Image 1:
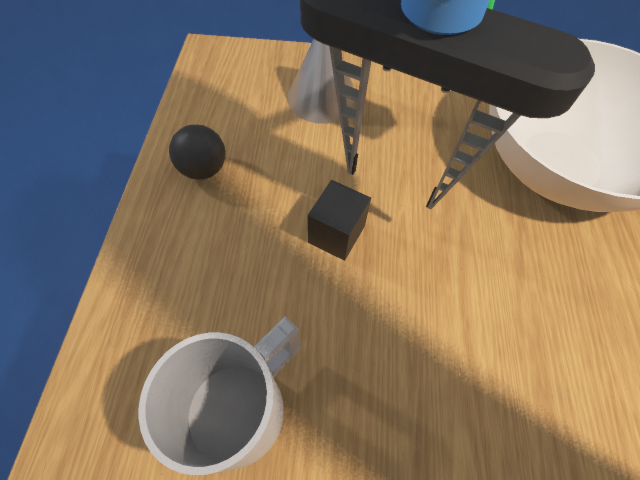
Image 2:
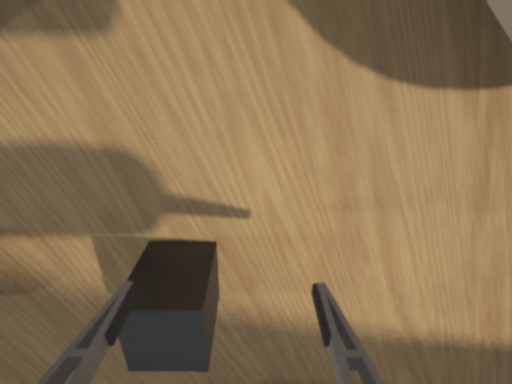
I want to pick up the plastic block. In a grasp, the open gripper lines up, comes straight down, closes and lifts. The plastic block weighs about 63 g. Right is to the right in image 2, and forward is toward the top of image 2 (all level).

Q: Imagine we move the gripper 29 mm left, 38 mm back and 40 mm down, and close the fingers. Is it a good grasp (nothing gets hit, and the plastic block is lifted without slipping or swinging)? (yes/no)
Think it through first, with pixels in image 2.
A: Open fingertips: (126, 285) and (242, 285)
Their height above the table: 9 mm
Way in: clear.
The fingers overlap it by 38 mm from their tips.
Width at the pads: 36 mm
Once gripped, the pads press on it head-on.
Weight: about 63 g
Center of mass: (176, 300), 4 mm horizontally from the middle of where it's gripped
The pads can hold that.
Answer: yes

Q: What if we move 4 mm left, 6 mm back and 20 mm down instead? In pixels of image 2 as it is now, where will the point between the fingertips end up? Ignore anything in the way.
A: (221, 262)

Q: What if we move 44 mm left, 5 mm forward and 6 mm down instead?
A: (112, 266)

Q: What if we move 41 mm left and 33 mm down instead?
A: (147, 236)

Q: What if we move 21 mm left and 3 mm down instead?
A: (171, 280)

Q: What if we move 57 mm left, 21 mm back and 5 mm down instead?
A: (96, 316)
